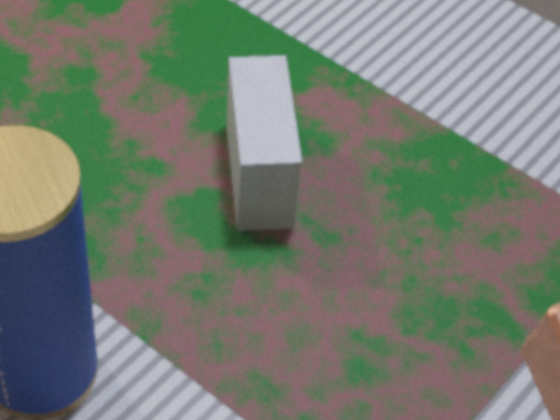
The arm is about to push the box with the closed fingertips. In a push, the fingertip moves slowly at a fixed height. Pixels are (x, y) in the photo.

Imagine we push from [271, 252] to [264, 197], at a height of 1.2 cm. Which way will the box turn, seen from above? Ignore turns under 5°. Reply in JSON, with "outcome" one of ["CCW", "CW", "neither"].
{"outcome": "neither"}
